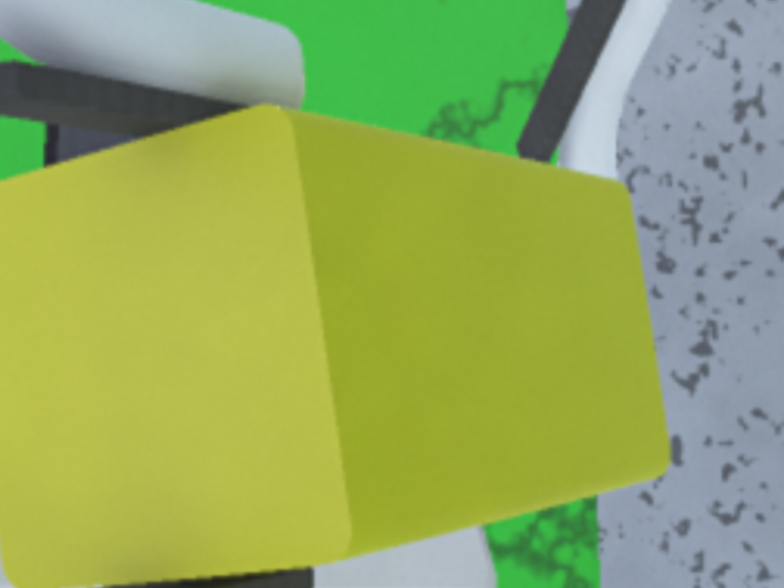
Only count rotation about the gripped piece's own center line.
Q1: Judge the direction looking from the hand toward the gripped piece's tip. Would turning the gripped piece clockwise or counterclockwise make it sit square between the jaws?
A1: Clockwise
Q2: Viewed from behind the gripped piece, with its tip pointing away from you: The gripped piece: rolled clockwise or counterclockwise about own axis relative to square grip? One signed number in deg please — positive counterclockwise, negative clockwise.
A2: 10
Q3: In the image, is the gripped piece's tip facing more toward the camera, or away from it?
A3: Away
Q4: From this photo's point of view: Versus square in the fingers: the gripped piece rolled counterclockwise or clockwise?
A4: Counterclockwise
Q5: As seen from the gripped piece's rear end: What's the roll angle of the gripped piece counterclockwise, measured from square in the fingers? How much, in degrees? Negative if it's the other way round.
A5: 10
